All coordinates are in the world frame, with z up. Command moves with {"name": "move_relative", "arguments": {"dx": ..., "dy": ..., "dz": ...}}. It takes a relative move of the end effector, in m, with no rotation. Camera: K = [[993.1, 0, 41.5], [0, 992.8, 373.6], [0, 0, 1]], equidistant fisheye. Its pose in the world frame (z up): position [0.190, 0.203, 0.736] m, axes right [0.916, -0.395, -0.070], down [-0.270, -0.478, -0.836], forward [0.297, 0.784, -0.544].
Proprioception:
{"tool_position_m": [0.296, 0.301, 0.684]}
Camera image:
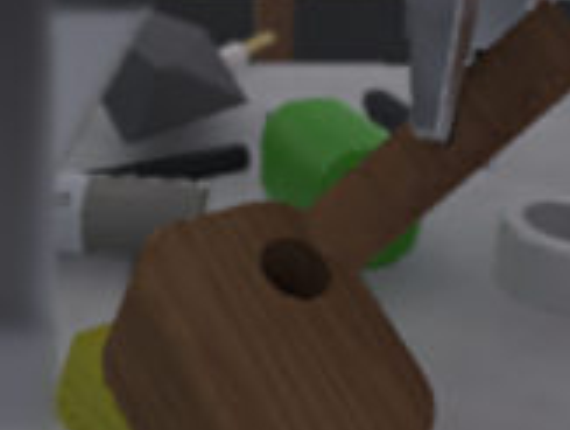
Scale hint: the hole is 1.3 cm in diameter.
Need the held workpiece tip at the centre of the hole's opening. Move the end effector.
{"name": "move_relative", "arguments": {"dx": -0.001, "dy": 0.008, "dz": -0.009}}
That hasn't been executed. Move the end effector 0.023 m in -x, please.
{"name": "move_relative", "arguments": {"dx": -0.023, "dy": 0.000, "dz": 0.000}}
